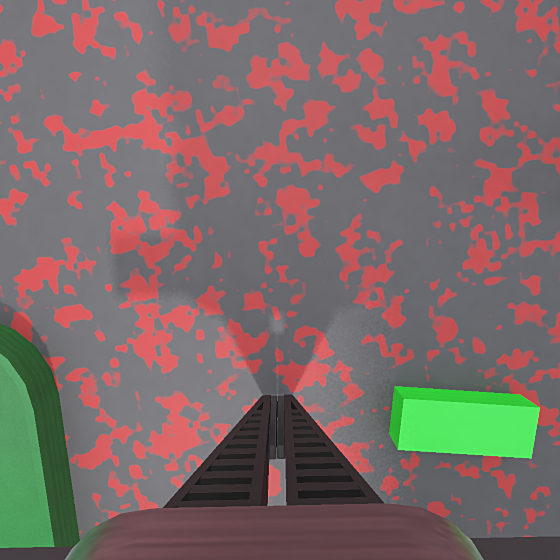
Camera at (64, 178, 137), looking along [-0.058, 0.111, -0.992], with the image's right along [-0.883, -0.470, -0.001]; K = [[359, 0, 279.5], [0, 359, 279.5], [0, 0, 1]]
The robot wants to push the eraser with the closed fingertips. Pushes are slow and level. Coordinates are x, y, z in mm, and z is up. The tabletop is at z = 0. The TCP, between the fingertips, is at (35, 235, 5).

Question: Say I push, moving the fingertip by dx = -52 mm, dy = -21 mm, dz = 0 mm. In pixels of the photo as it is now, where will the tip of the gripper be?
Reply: (419, 416)

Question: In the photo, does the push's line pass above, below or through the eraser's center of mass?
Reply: Through it

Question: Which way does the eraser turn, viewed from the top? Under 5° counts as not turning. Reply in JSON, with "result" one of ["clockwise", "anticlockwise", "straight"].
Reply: {"result": "straight"}

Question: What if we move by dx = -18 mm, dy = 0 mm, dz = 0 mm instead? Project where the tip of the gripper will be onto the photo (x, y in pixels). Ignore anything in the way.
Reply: (319, 422)
